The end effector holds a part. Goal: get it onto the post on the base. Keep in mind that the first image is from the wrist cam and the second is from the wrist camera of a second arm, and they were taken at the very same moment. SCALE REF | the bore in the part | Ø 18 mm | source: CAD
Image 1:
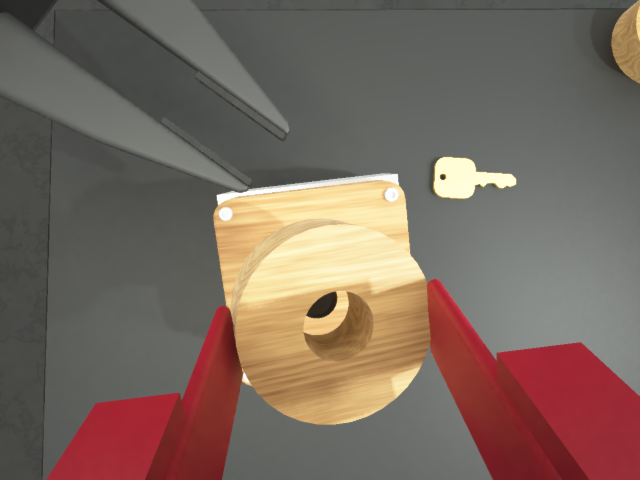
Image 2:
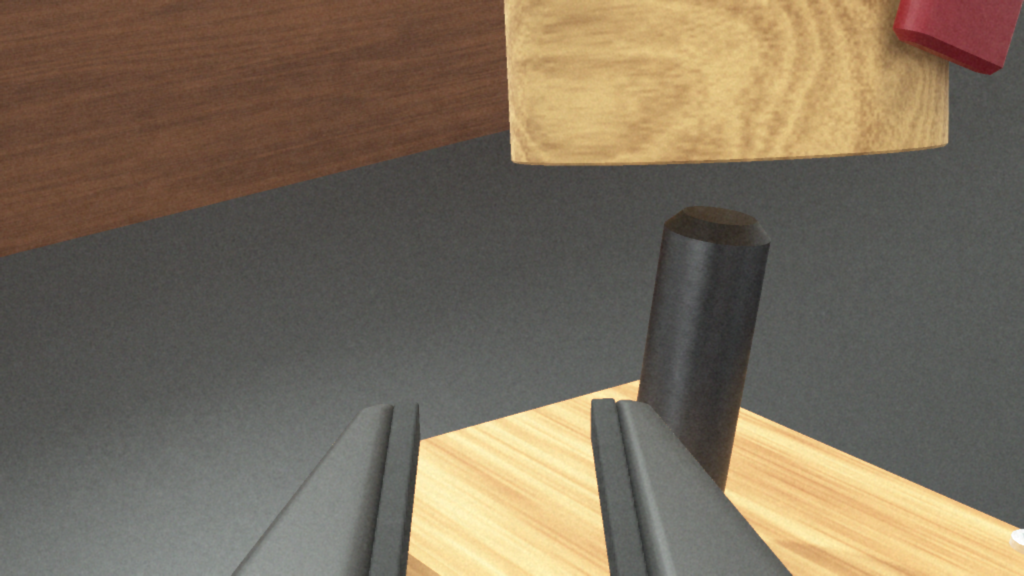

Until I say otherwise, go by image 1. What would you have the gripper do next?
Swing the part's tail end 13° left, pivoting on its leading end. Then slide it straight on.
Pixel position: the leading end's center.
(318, 305)
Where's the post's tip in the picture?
(316, 300)
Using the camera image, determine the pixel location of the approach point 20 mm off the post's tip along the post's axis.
(317, 320)
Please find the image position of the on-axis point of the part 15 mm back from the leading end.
(332, 319)
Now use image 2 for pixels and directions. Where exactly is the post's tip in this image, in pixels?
(719, 215)
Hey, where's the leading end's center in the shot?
(722, 152)
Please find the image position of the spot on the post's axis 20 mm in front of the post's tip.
(748, 49)
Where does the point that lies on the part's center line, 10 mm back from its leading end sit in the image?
(721, 67)
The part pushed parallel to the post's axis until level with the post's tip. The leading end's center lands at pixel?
(712, 214)
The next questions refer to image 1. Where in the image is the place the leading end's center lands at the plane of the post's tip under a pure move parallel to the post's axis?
(318, 298)
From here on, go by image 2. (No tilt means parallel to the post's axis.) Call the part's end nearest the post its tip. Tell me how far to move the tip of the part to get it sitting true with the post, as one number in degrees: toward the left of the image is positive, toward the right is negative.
11°
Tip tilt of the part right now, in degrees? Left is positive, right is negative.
-11°
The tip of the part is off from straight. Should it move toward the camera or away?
away
